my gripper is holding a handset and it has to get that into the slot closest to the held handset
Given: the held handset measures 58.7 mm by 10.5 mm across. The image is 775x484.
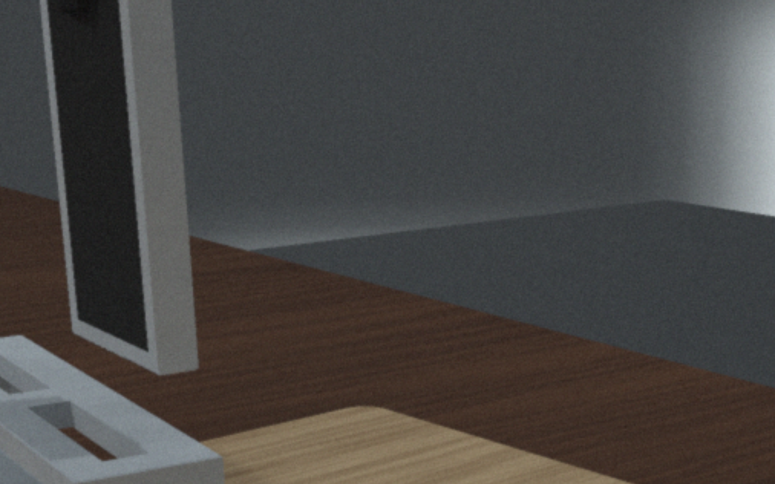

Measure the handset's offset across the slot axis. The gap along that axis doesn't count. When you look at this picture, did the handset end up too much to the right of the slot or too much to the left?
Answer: right
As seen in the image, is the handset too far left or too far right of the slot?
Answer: Too far right
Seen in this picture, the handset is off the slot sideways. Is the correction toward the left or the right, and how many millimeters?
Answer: Toward the left, 13.5 mm
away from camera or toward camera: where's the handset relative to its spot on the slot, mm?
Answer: away from camera, 8.8 mm
